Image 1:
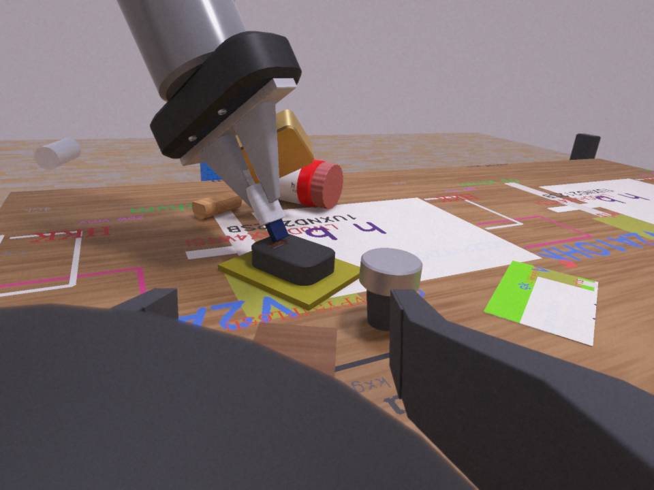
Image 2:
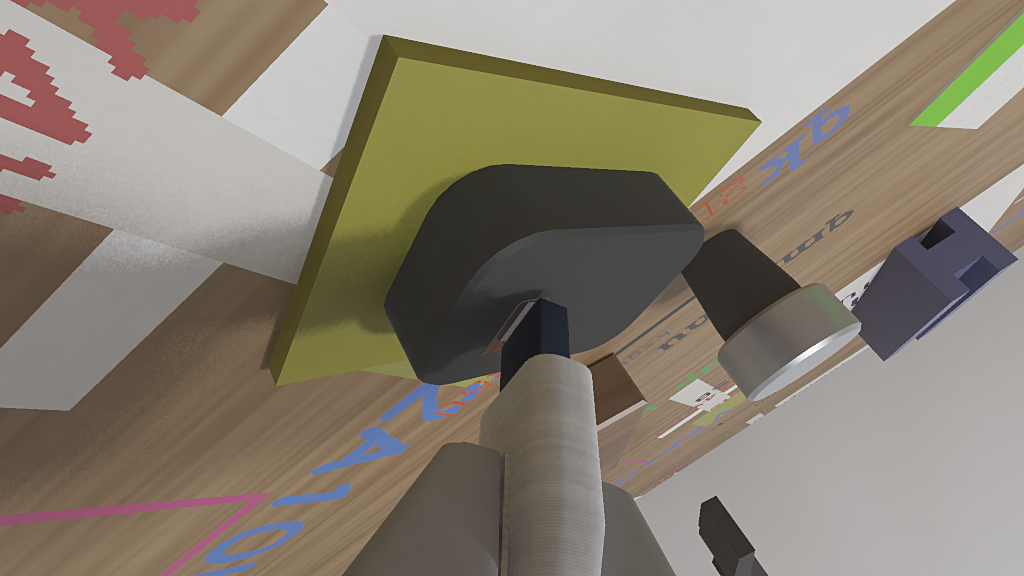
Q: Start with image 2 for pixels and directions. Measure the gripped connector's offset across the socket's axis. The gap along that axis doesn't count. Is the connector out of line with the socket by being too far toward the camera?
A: Yes

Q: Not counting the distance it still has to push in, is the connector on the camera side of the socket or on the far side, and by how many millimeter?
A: On the camera side, 2.6 mm.

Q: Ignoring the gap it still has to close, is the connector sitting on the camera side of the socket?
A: Yes

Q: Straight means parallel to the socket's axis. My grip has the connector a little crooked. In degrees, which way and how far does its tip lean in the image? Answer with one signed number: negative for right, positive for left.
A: -23°

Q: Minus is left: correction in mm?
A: -2.3 mm

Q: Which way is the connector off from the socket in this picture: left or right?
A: right

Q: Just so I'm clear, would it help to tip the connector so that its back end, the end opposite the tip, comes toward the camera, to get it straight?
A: No

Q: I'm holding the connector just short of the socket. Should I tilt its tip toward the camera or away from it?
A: Toward the camera.

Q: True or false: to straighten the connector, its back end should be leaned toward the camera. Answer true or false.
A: false
